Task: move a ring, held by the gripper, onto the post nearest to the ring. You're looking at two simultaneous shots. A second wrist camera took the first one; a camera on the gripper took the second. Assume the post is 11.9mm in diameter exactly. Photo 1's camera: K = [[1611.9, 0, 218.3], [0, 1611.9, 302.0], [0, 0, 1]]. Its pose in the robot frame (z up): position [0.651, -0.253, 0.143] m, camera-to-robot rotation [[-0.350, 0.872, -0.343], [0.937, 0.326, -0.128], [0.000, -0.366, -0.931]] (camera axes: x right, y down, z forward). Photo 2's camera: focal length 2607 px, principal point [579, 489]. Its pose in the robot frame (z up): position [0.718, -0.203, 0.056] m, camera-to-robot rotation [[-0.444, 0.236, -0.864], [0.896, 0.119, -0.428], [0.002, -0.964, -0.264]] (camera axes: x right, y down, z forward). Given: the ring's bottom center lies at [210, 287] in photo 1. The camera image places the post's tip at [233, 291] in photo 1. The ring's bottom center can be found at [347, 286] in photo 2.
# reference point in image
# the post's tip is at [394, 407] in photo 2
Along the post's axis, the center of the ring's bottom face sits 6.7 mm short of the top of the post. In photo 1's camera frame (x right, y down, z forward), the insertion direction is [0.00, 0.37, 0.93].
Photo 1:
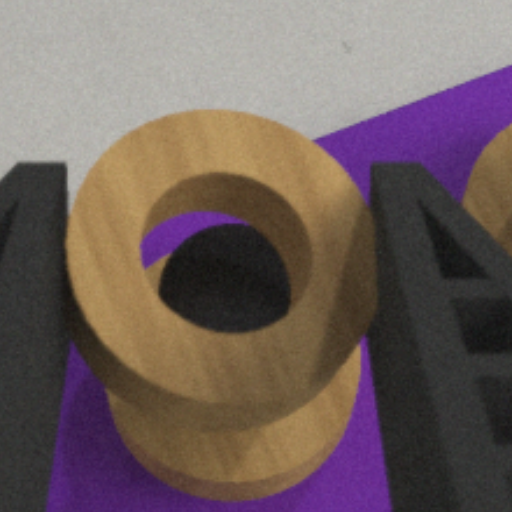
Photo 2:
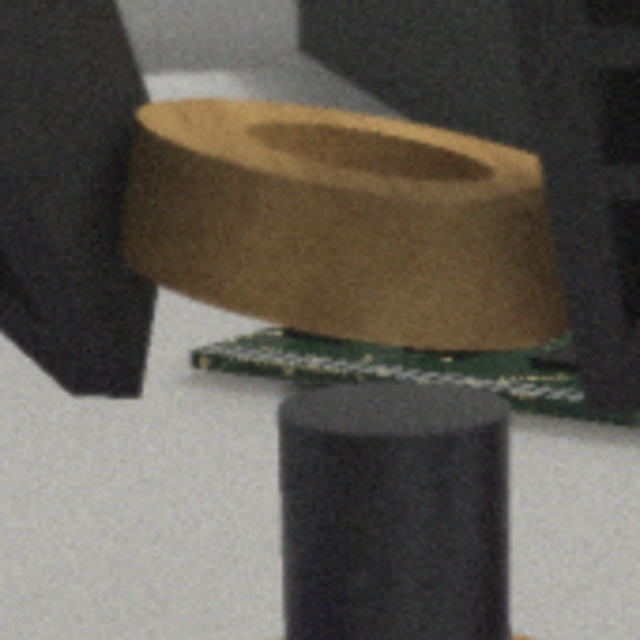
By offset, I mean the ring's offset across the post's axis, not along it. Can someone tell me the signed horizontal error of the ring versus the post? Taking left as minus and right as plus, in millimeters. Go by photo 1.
-1.8 mm

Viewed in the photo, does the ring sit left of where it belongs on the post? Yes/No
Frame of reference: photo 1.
Yes

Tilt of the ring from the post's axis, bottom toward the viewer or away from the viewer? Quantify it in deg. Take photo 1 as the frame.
0°

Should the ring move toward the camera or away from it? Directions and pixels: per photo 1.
away

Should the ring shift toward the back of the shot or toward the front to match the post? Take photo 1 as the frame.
Toward the back

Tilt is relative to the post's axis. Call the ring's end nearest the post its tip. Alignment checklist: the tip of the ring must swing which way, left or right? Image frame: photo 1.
right
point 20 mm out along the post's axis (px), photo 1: [235, 181]
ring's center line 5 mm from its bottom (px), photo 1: [222, 261]
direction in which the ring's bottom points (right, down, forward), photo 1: [-0.18, 0.36, 0.91]
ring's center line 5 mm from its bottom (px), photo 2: [363, 188]
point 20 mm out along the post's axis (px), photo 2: [387, 11]
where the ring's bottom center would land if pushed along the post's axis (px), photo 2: [350, 417]
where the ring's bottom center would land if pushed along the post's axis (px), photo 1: [210, 319]

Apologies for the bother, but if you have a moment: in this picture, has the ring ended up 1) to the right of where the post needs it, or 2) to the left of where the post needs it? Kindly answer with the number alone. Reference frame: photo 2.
2
